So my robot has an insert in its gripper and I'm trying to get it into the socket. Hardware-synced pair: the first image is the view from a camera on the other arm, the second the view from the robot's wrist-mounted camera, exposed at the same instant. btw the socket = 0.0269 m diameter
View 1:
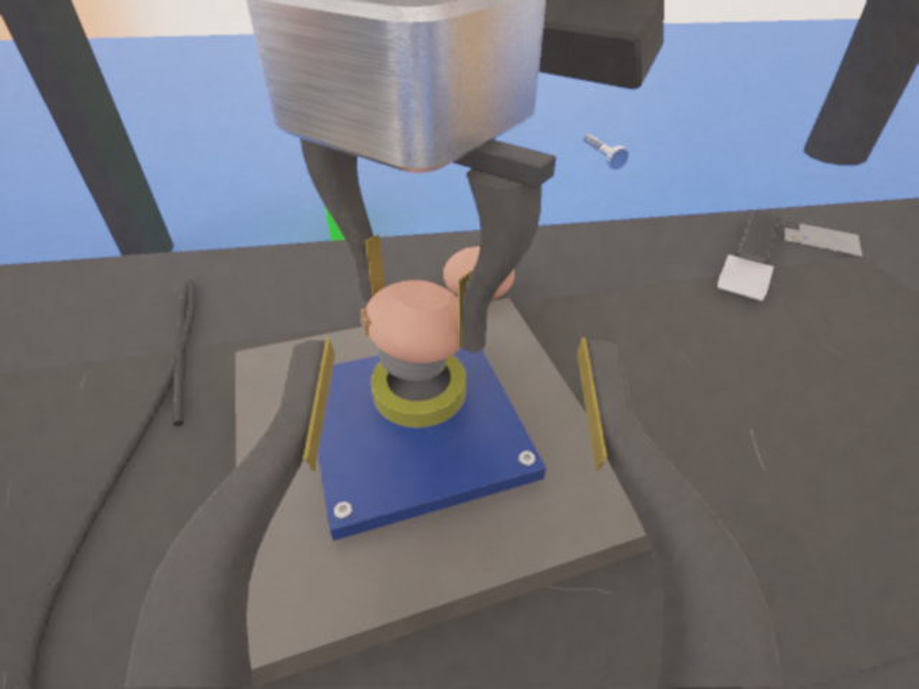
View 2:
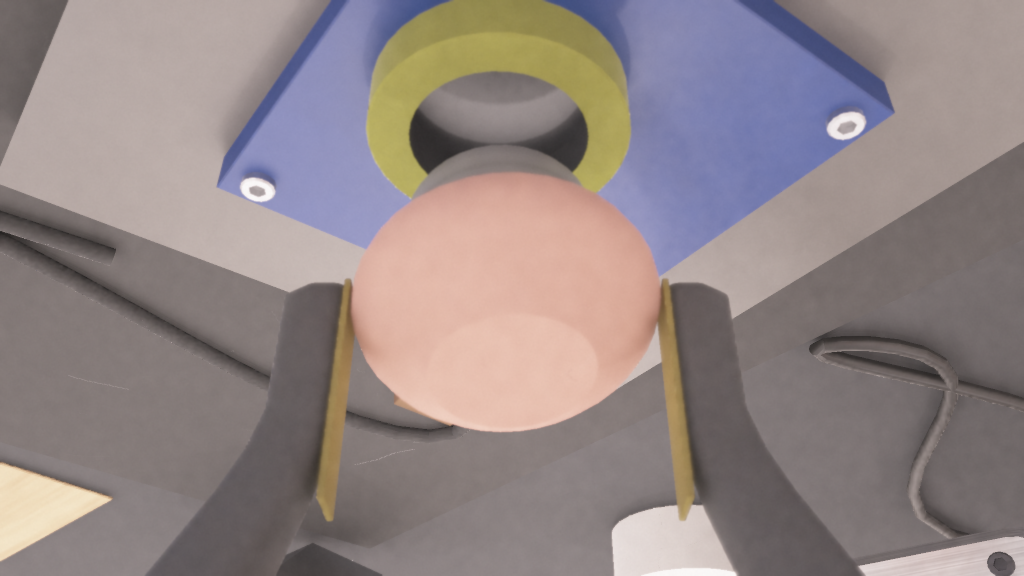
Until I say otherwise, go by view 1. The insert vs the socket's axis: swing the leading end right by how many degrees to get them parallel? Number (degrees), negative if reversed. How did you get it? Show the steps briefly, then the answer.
Leading end at [412, 360]
30 mm back along its center line: [421, 295]
If it were straight, that would be at [407, 299]
The difference has a component of 14.3 px right
At about 2.79 px/mm, that's 14.3 / 2.79 = 5.1 mm
Its rear end leans asin(5.1 / 30) = 10° that way, so its leading end points left
Final answer: 10
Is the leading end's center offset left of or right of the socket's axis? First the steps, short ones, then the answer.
Leading end at [412, 360], socket at [418, 377]
Gap along the axis ≈ 12.3 mm
Pushed straight in, it lands at [414, 381]
Its miss has a component of 5.1 px left
Scale that way ≈ 2.42 px/mm
Offset = 5.1 / 2.42 = 2.1 mm
Final answer: Left
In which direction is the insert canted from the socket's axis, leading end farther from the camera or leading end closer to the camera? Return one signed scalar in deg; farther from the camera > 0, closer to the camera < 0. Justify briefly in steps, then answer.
If it were straight, the insert would be seen about 46° from end-on
It's seen about 52° from end-on
Its rear end leans 52 - 46 = 6° farther from the camera, so its leading end points closer to the camera
Final answer: -6
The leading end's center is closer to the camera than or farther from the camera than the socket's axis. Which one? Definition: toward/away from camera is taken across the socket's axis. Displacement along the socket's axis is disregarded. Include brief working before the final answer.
View 1: leading end at [412, 360], socket at [418, 377]
View 2: leading end at [498, 217], socket at [498, 140]
Let g be the gap along the axis, d the offset away from view 1's camera, and s the offset to the right in view 1
s ≈ -2.1 mm
In view 1 it looks 6.9 mm out along the axis: 0.7 g + 0.71 d = 6.9
In view 2 it looks 11.0 mm out along the axis: 0.71 g - 0.52 d - 0.48 s = 11.0
Solving: g = 12.3 mm, d = -2.4 mm
Final answer: Closer
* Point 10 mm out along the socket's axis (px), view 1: [417, 359]
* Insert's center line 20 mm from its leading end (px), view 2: [507, 315]
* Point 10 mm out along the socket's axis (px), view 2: [498, 190]
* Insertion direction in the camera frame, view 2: [0.00, -0.81, 0.59]
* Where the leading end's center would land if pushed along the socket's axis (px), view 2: [499, 155]
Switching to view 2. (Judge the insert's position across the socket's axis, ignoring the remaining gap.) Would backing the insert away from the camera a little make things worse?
Yes
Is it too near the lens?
No
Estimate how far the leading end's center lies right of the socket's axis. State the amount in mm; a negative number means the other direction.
0.1
